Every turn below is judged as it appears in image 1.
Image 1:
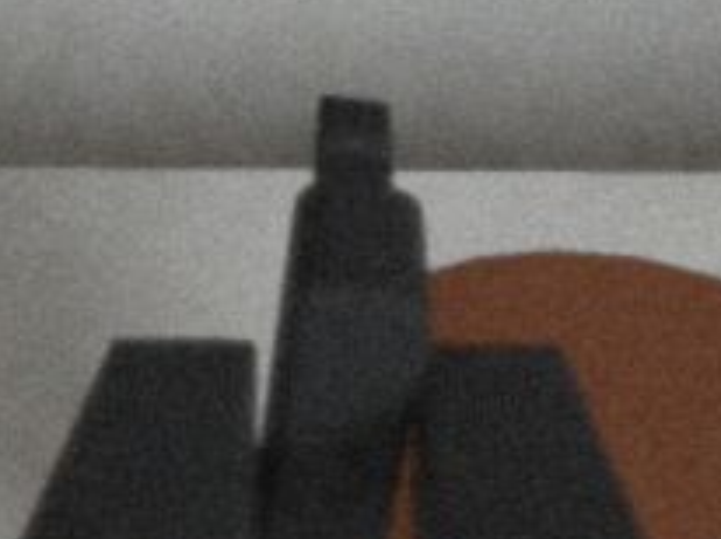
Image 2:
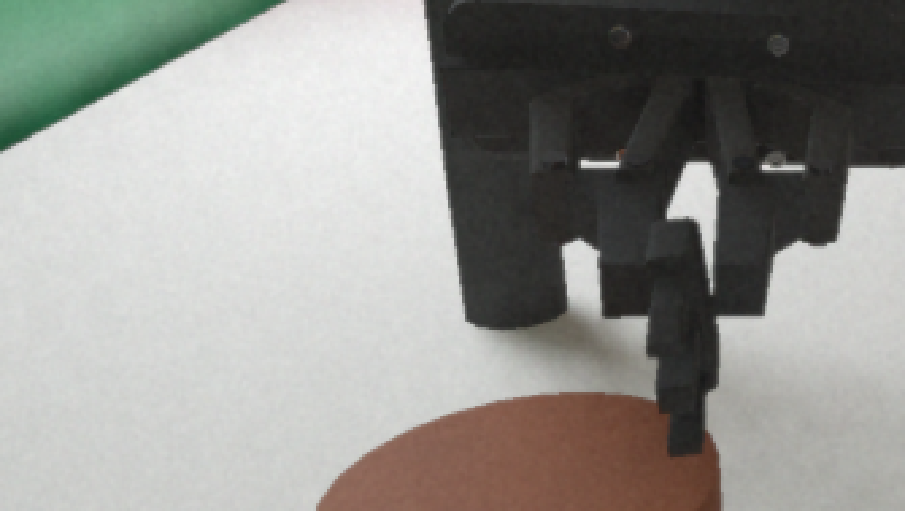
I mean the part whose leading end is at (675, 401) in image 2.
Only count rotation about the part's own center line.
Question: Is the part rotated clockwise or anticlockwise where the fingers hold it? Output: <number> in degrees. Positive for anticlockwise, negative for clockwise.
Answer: -7
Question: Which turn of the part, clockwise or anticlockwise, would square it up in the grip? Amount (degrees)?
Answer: 7° anticlockwise
